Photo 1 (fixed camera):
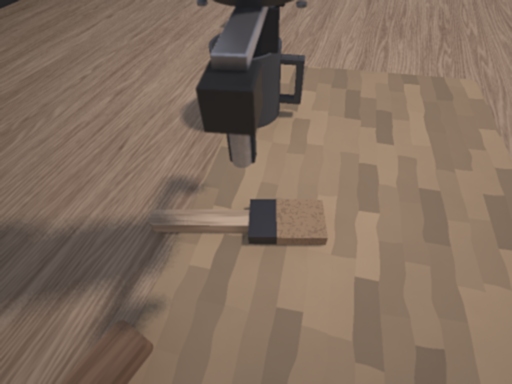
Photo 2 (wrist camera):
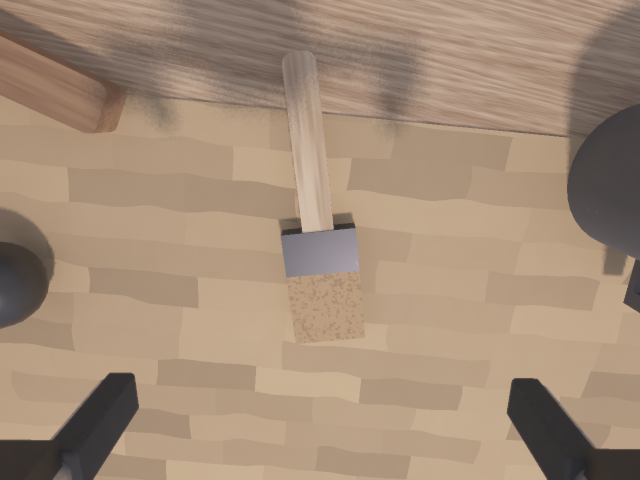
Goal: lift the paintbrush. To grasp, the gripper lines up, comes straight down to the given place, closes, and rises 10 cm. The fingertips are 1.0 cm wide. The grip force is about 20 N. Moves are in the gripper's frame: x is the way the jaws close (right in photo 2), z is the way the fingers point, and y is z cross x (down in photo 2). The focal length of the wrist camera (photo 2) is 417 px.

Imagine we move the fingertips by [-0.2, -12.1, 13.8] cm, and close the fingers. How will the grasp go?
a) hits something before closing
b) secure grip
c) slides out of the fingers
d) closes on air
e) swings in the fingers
d

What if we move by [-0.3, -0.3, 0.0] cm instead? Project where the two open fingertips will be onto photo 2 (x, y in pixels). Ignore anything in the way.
[124, 381] and [497, 387]

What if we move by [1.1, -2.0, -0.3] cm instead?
[164, 332] and [563, 337]

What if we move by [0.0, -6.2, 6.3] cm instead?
[188, 152] and [461, 155]

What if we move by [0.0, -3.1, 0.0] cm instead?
[124, 289] and [524, 294]

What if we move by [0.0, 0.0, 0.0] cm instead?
[138, 390] and [509, 396]

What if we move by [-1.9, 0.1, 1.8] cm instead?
[103, 358] and [425, 363]

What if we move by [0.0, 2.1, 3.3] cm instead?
[182, 382] and [463, 386]

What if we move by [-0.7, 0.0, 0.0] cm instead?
[112, 389] and [483, 394]
